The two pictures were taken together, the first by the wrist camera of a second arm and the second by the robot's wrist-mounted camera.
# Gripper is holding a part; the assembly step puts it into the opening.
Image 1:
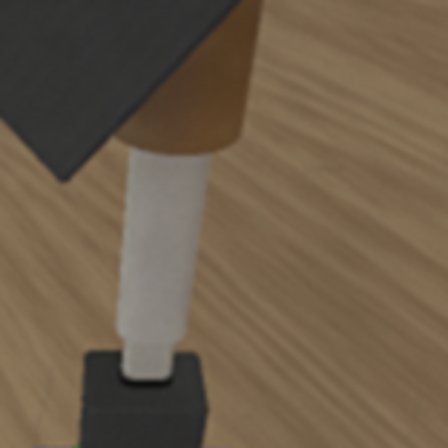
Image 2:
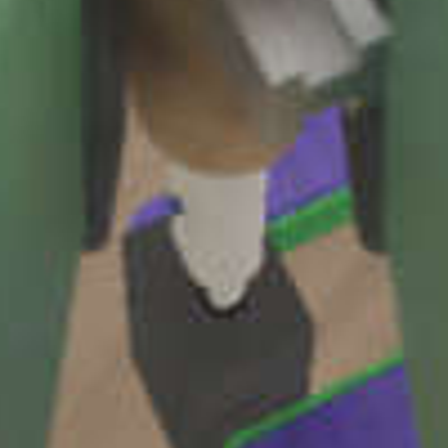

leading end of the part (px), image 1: (146, 370)
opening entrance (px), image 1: (145, 378)
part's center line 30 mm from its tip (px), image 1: (176, 96)
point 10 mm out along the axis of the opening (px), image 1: (154, 301)
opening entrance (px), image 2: (216, 280)
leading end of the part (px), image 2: (216, 274)
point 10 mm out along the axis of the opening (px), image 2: (216, 219)
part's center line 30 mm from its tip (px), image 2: (218, 66)
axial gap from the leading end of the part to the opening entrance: 0.1 cm
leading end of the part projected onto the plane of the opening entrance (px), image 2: (216, 280)
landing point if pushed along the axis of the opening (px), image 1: (145, 378)
